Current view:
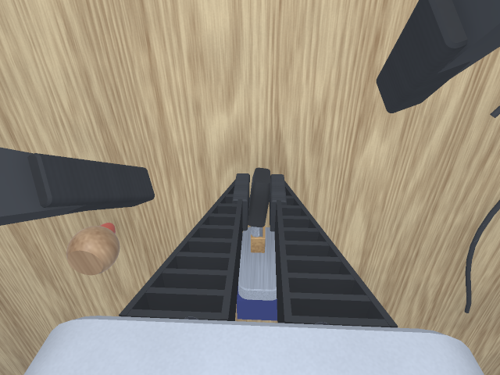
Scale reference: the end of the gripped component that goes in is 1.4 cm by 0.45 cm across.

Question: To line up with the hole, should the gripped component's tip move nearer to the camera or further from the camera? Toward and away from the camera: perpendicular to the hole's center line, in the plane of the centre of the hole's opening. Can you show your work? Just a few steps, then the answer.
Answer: Tip at (254, 229), hole at (258, 228)
Gap along the axis ≈ 0.8 mm
Pushed straight in, it lands at (254, 230)
Its miss has a component of 2.0 px nearer to the camera
Scale that way ≈ 1.1 px/mm
Offset = 2.0 / 1.1 = 1.8 mm
Answer: further
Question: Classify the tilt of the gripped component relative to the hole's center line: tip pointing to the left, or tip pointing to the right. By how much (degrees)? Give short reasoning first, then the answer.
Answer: Tip at (254, 229)
30 mm back along its center line: (260, 186)
If it were straight, that would be at (255, 186)
The difference has a component of 5.7 px to the right
At about 1.86 px/mm, that's 5.7 / 1.86 = 3.1 mm
Its back end leans asin(3.1 / 30) = 6° that way, so its tip points to the left
Answer: 6 degrees left
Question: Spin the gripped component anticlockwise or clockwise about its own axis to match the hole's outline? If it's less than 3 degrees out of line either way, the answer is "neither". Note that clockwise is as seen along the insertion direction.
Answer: neither
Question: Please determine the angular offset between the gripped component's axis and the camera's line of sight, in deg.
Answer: 50
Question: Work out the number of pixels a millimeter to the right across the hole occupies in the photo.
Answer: 1.7
